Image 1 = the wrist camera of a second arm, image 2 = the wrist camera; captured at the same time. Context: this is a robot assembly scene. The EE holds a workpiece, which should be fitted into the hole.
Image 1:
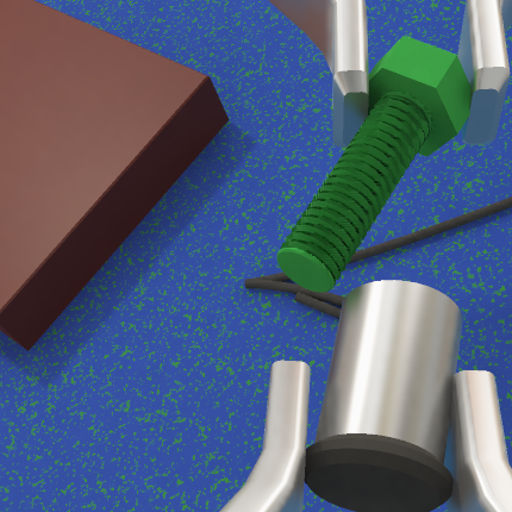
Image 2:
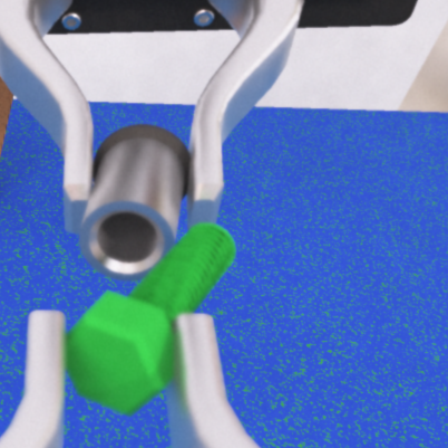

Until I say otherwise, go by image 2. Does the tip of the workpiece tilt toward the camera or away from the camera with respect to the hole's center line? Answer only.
Away
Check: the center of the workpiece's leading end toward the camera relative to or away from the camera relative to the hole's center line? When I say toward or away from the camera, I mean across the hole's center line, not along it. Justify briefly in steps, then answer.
Image 2: tip at [210, 246], hole at [126, 242]
Image 1: tip at [303, 272], hole at [401, 316]
Let g be the gap along the axis, d the offset away from image 2's camera, and s the offset to the right in image 2
s ≈ 15.1 mm
In image 2 it looks -2.2 mm out along the axis: 0.57 g + 0.82 d - 0.07 s = -2.2
In image 1 it looks 4.3 mm out along the axis: 0.84 g - 0.54 d - 0.02 s = 4.3
Solving: g = 3.2 mm, d = -3.6 mm
Final answer: Toward
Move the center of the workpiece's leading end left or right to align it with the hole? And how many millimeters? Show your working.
Tip at [210, 246], hole at [126, 242]
Gap along the axis ≈ 3.1 mm
Pushed straight in, it lands at [211, 237]
Its miss has a component of 83.1 px right
Scale that way ≈ 5.52 px/mm
Offset = 83.1 / 5.52 = 15.1 mm
Final answer: Left, 15.1 mm
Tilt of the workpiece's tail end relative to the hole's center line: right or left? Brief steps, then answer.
Tip at [210, 246]
30 mm back along its center line: [137, 332]
If it were straight, that would be at [199, 358]
The difference has a component of 65.5 px left
At about 6.63 px/mm, that's 65.5 / 6.63 = 9.9 mm
Its tail end leans asin(9.9 / 30) = 19° that way, so its tip points right
Final answer: Left
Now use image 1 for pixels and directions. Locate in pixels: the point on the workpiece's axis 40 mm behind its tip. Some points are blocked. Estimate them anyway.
[426, 81]
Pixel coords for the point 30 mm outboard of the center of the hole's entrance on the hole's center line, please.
[426, 160]
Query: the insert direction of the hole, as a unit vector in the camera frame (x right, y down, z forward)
[-0.20, 0.89, -0.41]
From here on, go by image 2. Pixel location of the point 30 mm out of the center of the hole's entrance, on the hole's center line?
[102, 347]
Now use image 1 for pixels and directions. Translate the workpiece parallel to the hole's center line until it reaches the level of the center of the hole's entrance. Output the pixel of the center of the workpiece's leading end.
[299, 289]
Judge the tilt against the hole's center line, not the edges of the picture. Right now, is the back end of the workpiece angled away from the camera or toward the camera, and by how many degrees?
Toward the camera, 6 degrees
